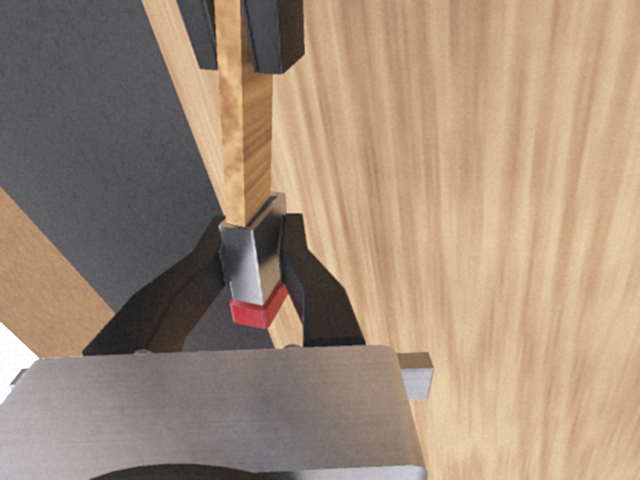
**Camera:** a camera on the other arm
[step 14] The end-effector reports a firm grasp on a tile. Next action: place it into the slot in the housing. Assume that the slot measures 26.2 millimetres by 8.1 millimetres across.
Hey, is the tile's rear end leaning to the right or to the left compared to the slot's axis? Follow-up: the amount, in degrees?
6 deg right
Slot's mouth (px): (254, 208)
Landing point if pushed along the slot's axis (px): (250, 212)
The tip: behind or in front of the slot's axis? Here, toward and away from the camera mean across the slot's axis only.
In front
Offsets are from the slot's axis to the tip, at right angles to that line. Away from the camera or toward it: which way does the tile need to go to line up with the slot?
away
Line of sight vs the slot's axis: 63 deg
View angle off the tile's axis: 60 deg
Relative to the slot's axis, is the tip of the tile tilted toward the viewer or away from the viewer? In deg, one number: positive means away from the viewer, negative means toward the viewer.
3
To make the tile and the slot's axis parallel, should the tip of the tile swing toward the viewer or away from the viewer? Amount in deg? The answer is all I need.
3 deg toward
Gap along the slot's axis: 1.7 mm
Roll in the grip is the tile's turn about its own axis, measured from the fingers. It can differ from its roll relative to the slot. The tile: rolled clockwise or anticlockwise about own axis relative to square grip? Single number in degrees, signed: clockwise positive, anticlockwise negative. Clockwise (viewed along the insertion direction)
-7
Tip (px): (250, 208)
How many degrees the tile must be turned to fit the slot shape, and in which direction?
3° clockwise
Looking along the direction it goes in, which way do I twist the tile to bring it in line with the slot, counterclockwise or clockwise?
Twist it 3° clockwise.
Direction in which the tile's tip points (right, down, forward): [-0.09, 0.82, 0.56]
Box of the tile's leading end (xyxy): [226, 192, 270, 227]
